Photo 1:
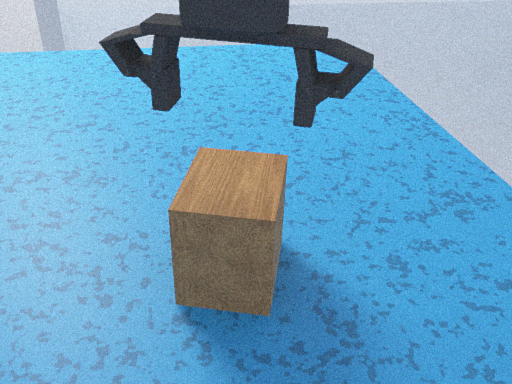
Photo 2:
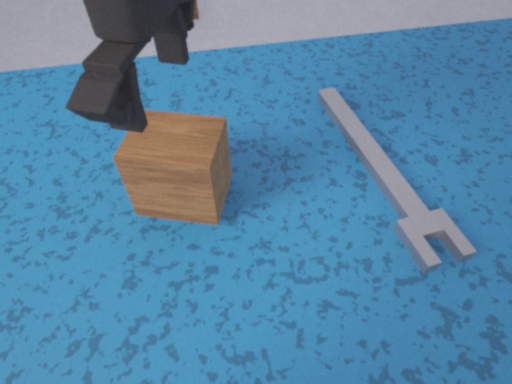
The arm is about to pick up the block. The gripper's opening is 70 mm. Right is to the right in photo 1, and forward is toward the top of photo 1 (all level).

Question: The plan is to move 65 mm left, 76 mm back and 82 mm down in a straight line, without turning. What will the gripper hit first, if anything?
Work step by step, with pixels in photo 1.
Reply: Path of the gripper's tip: (234, 111) to (106, 309)
Height above the table: 115 mm to 33 mm
After 68 mm, a finger hits the block at (252, 212).
Answer: The block
